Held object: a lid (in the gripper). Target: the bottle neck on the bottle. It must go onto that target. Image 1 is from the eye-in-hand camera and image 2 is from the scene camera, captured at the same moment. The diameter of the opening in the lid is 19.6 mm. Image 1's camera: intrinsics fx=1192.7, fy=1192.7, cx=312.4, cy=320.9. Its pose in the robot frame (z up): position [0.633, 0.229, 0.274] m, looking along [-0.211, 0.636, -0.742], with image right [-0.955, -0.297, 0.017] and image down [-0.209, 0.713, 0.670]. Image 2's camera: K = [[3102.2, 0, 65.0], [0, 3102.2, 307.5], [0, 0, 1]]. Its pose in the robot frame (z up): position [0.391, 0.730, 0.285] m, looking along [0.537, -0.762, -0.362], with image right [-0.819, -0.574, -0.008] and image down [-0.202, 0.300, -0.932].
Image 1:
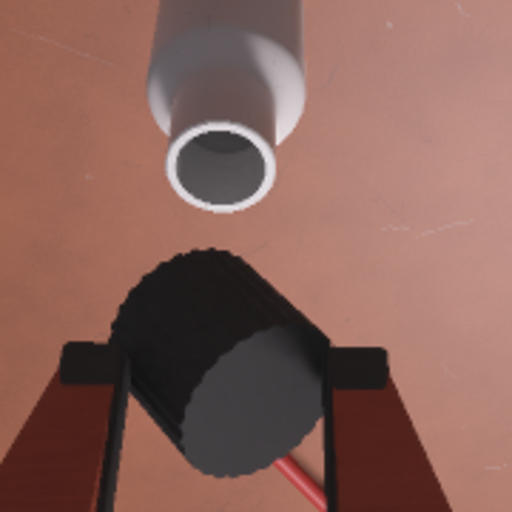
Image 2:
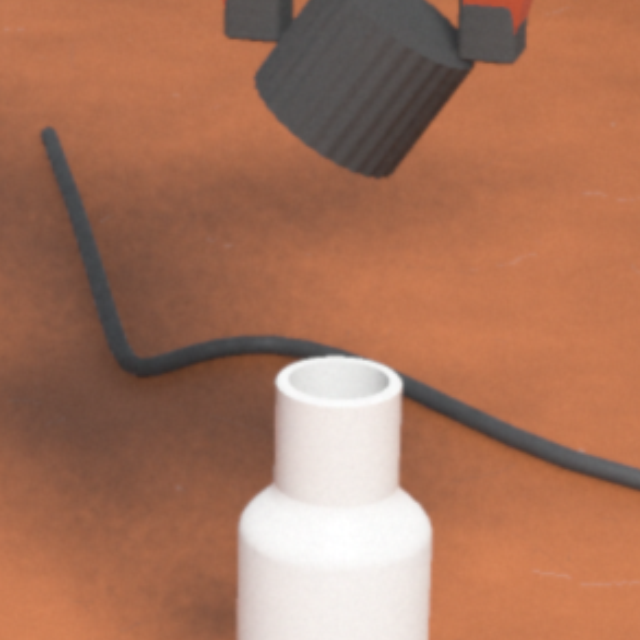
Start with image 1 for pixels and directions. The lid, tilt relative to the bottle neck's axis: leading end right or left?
Left
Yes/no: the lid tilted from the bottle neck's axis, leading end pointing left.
Yes
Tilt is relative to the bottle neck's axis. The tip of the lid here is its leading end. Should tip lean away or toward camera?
toward
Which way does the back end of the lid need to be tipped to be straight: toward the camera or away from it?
The back end needs to be tipped away from the camera.
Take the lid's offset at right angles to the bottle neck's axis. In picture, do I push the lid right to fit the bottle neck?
Yes
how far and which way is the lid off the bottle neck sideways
3.5 mm left
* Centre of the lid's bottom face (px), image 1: (185, 323)
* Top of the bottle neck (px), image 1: (220, 168)
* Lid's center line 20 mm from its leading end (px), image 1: (258, 399)
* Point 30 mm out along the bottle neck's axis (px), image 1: (212, 280)
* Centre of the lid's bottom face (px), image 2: (324, 123)
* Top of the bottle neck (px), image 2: (338, 379)
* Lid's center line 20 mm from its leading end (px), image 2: (401, 19)
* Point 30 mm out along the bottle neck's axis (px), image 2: (343, 195)
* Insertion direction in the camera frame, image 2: [0.01, 0.93, 0.36]
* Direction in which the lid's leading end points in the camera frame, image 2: [-0.53, 0.74, 0.42]
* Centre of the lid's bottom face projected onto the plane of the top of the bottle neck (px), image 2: (318, 375)
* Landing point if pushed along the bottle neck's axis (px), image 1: (200, 165)
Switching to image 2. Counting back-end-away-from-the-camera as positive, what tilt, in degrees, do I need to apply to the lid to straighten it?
5 degrees
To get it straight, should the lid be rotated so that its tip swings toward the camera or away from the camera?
Toward the camera
